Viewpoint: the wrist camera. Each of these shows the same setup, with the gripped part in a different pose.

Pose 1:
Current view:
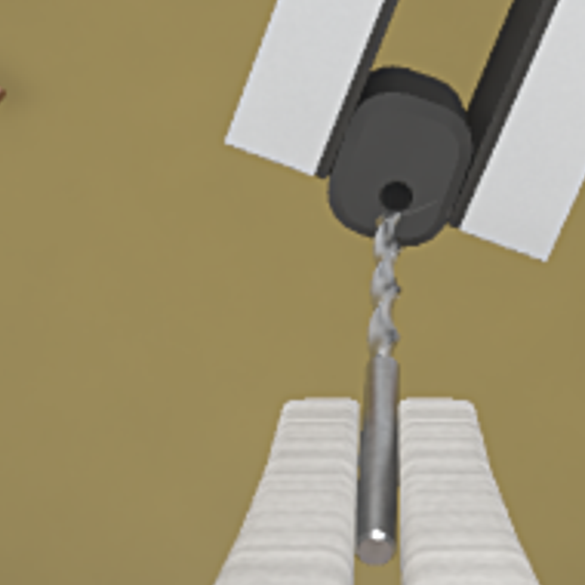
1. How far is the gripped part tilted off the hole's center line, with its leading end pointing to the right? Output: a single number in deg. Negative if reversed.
+1.6
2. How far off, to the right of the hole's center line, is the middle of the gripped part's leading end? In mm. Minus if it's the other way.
-0.9
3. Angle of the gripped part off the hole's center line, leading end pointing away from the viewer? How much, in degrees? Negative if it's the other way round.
-10.0
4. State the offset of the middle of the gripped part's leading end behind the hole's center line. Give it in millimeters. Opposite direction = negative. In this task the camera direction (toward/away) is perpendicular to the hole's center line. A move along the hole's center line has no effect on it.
+0.6
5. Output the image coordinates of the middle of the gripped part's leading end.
(389, 217)
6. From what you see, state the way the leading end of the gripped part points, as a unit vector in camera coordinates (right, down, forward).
[0.02, -0.36, 0.93]
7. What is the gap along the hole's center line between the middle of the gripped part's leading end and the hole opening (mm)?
5.5

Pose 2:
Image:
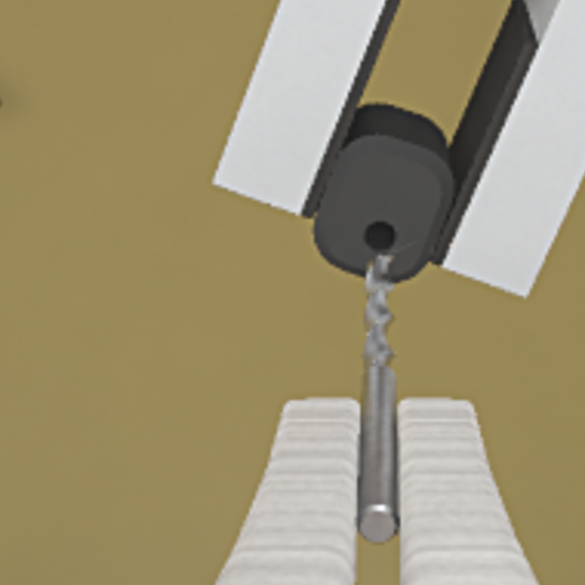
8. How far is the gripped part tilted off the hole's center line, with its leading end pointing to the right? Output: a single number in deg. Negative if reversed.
0.0
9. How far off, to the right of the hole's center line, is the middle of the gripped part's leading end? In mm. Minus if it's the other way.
0.0
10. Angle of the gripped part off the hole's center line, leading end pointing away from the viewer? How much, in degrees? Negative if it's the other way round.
0.0
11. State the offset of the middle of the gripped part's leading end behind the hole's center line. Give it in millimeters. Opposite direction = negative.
0.0
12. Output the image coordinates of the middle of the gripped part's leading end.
(380, 261)
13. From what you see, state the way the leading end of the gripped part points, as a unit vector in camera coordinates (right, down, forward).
[0.00, -0.21, 0.98]
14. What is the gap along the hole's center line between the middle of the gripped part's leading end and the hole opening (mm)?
7.8

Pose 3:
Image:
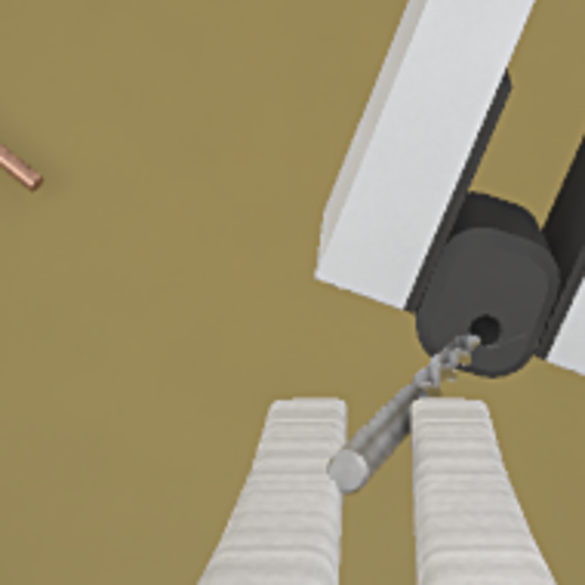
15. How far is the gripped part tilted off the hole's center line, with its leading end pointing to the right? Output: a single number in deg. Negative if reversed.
+11.9
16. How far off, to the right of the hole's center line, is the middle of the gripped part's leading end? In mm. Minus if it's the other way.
-2.5
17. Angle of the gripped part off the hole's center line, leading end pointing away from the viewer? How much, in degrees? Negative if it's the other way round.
+15.7
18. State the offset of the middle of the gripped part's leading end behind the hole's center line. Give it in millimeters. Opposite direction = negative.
-1.4
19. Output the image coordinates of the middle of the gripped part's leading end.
(467, 344)
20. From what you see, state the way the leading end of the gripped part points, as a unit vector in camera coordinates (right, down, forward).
[0.24, 0.05, 0.97]
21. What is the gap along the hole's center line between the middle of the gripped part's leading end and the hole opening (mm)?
5.7

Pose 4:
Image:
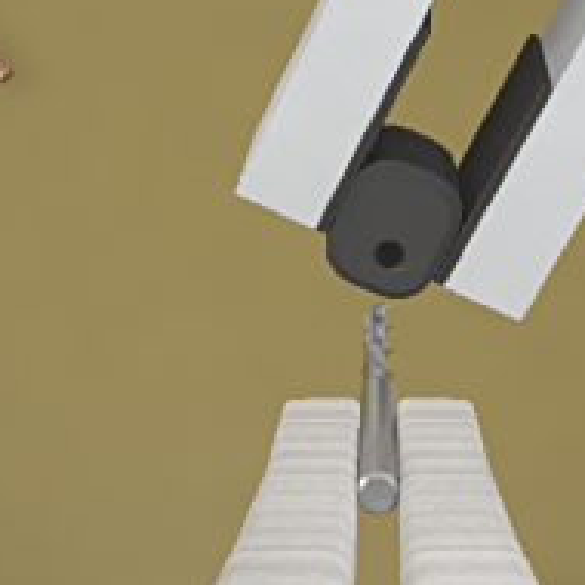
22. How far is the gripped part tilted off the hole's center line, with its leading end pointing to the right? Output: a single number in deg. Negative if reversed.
-0.3
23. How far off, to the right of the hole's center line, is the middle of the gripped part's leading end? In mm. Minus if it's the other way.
-1.3
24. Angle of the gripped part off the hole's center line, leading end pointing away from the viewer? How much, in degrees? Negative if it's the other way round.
+11.0
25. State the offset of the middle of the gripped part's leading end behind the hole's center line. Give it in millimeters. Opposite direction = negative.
-0.4
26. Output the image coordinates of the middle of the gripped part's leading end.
(378, 311)
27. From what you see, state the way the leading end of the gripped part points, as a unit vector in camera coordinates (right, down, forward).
[0.00, -0.05, 1.00]
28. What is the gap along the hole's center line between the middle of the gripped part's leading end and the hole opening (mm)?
17.5

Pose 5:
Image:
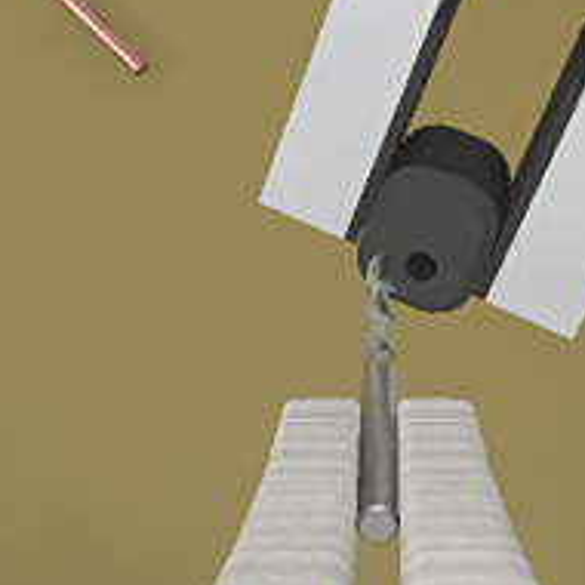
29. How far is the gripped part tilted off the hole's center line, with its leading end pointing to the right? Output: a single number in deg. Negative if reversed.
-9.1
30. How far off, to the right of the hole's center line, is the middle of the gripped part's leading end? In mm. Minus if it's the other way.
-5.0
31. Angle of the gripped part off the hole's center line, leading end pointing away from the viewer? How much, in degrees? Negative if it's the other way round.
+7.1
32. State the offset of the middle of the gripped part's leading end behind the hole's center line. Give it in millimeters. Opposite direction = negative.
-1.6
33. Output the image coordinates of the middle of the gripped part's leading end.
(380, 261)
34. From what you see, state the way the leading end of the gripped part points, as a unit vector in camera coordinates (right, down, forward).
[0.00, -0.21, 0.98]
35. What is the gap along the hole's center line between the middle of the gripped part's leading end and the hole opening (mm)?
5.5
